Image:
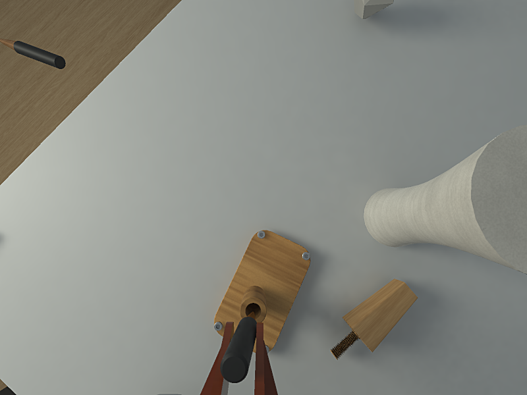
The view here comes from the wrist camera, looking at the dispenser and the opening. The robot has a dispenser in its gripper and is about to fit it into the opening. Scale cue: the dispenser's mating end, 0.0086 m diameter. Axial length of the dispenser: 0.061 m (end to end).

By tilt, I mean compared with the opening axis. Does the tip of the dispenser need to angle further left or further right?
Further left
